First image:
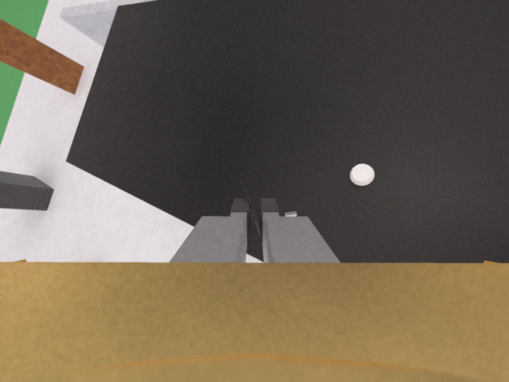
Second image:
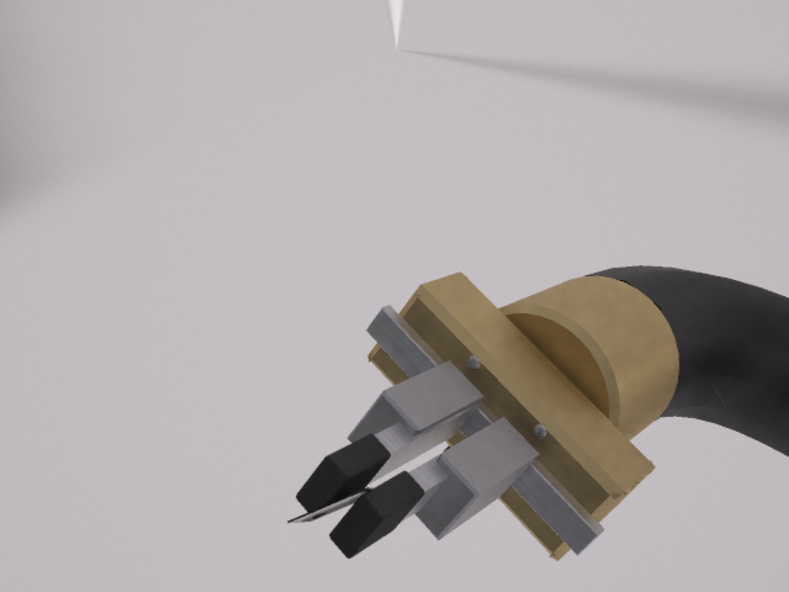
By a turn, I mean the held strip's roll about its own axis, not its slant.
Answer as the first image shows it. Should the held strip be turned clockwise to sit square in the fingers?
yes
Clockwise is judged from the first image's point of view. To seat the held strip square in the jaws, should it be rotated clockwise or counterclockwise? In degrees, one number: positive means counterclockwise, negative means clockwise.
-21
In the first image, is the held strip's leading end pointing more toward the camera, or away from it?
away
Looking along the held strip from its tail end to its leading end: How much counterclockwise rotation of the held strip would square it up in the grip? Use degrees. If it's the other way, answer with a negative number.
-21
